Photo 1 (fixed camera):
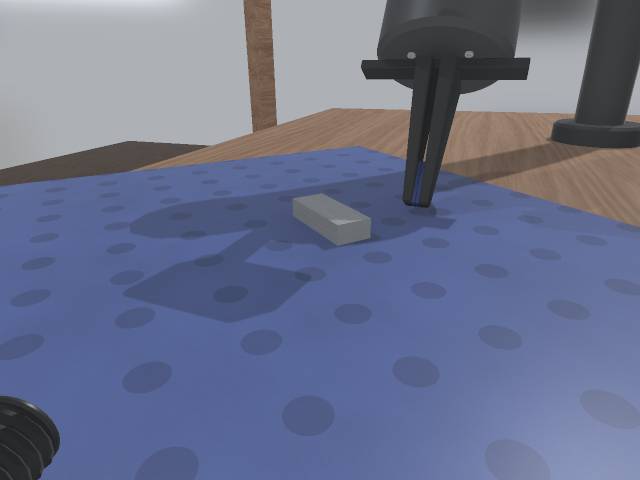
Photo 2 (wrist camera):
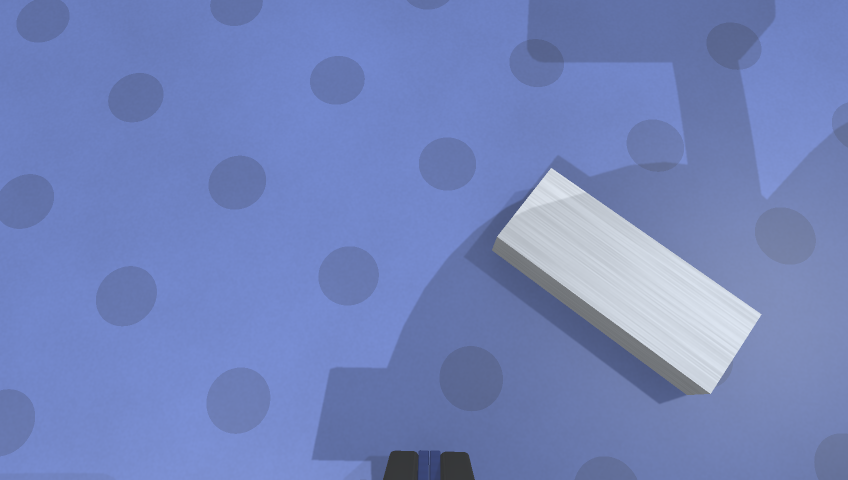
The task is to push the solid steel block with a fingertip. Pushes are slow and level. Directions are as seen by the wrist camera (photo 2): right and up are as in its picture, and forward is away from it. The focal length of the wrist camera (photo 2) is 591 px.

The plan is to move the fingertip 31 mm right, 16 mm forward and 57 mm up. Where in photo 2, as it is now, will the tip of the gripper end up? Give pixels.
(565, 190)

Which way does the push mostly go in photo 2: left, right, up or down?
up

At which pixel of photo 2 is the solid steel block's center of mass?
(618, 280)

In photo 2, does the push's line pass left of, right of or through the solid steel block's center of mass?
Left of it

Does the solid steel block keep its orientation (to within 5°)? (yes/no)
no
